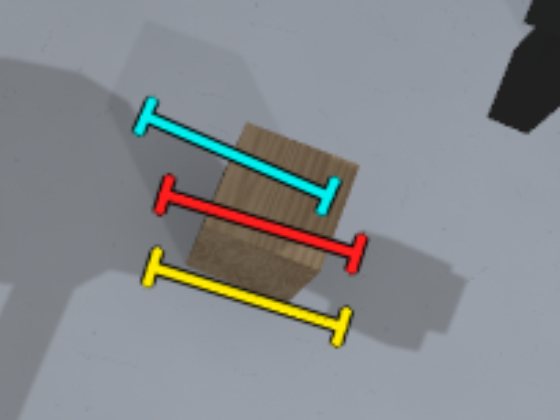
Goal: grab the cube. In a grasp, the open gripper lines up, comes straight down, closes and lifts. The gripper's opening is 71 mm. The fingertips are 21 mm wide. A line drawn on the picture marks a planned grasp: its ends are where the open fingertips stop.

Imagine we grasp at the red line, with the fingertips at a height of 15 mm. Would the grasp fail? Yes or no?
No
